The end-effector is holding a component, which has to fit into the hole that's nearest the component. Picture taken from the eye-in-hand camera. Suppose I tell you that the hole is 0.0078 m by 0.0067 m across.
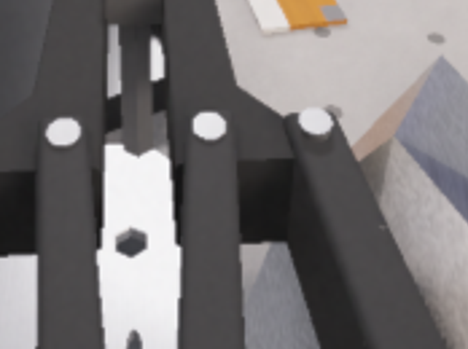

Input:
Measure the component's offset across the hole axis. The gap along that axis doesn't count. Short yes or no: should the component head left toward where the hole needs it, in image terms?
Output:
Yes

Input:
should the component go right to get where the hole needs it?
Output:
no

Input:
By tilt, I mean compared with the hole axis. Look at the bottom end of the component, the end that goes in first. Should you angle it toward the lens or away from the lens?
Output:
toward

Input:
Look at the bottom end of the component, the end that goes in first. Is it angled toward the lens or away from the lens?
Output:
away
